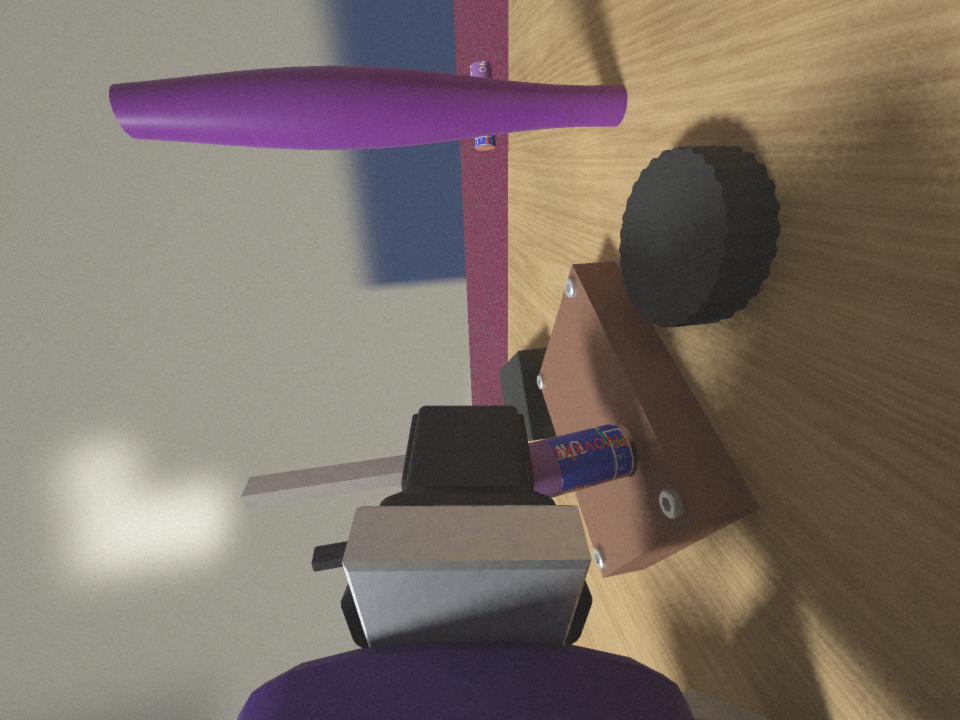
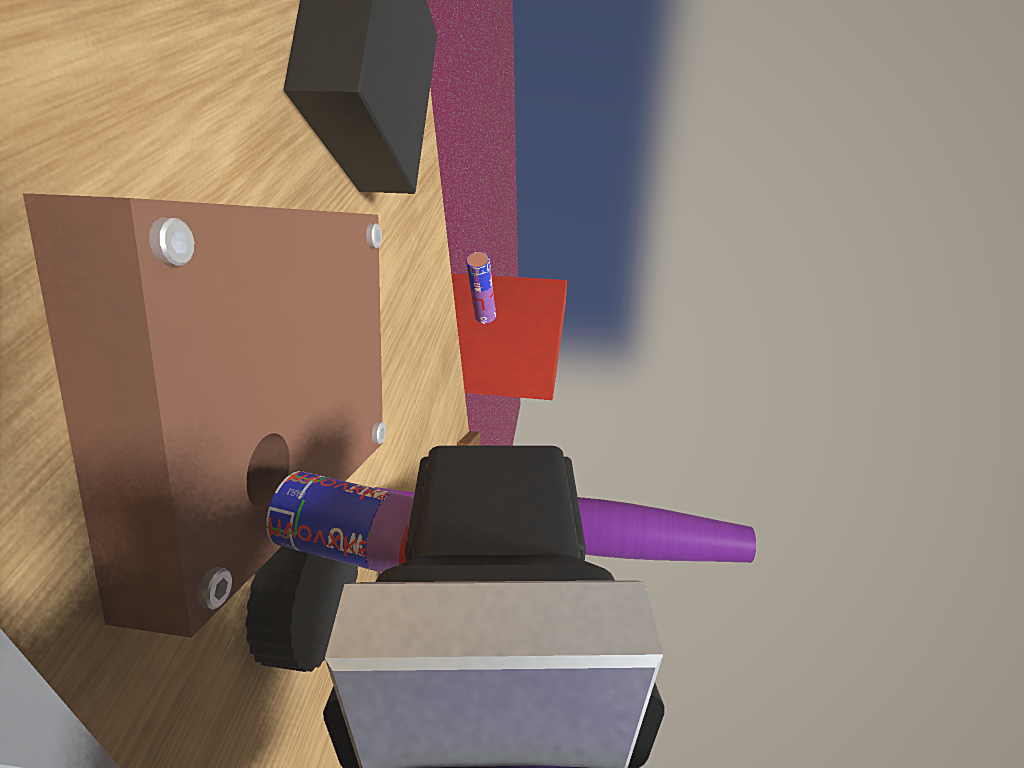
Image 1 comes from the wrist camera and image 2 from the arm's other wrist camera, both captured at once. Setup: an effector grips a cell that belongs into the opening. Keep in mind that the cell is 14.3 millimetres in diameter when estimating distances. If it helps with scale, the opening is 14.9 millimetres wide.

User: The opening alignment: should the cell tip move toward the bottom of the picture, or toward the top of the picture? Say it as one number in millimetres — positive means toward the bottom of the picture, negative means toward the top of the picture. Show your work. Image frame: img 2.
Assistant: Tip at (289, 507), opening at (269, 471)
Gap along the axis ≈ 4.8 mm
Pushed straight in, it lands at (265, 504)
Its miss has a component of 33.7 px toward the bottom of the picture
Scale that way ≈ 5.28 px/mm
Offset = 33.7 / 5.28 = 6.4 mm
Final answer: -6.4

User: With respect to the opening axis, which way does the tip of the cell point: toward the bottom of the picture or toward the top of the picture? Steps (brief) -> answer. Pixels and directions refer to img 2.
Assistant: Tip at (289, 507)
20 mm back along its center line: (383, 530)
If it were straight, that would be at (388, 518)
The difference has a component of 11.9 px toward the bottom of the picture
At about 5.53 px/mm, that's 11.9 / 5.53 = 2.2 mm
Its tail end leans asin(2.2 / 20) = 6° that way, so its tip points toward the top of the picture
Final answer: up

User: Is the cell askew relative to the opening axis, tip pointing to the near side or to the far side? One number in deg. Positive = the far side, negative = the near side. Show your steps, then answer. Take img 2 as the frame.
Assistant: If it were straight, the cell would be seen about 63° from end-on
It's seen about 59° from end-on
Its tail end leans 63 - 59 = 4° to the near side, so its tip points to the far side
Final answer: 4
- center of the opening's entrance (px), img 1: (623, 450)
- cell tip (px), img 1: (617, 449)
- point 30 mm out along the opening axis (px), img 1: (522, 465)
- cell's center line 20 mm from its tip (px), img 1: (550, 467)
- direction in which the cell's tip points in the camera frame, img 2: [-0.96, -0.17, 0.22]
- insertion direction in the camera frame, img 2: [-0.99, -0.08, 0.12]
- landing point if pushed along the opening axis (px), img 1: (634, 447)

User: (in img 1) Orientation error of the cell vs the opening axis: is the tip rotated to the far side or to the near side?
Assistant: far side

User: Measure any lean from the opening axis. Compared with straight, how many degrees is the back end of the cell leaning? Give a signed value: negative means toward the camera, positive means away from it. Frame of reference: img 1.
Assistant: -6°
